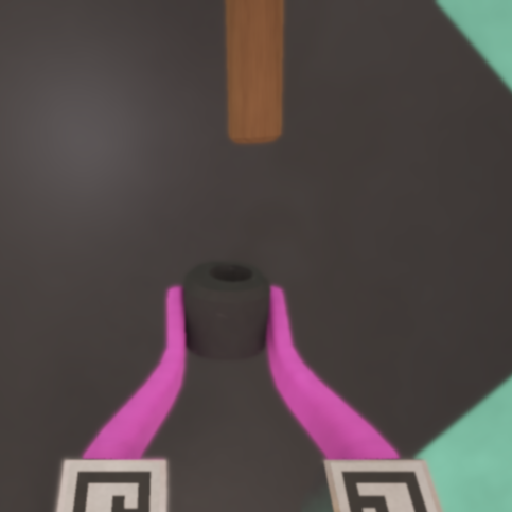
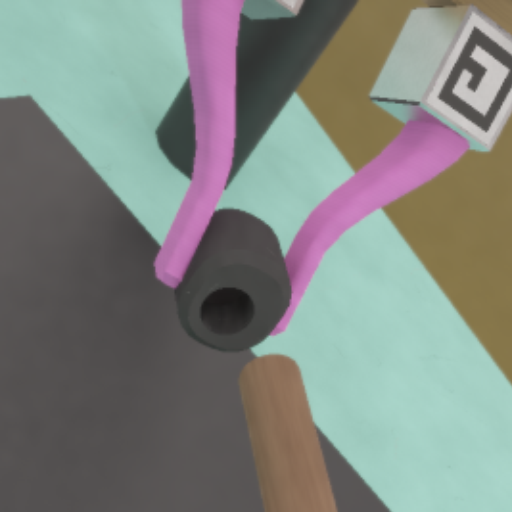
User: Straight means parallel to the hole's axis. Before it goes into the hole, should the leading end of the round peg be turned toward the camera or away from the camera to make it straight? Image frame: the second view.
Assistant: away

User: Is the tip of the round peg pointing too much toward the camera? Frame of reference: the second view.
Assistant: Yes

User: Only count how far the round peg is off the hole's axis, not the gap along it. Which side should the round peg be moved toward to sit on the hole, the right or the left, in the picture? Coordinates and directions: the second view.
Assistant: left

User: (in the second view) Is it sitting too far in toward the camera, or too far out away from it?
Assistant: Too far in toward the camera
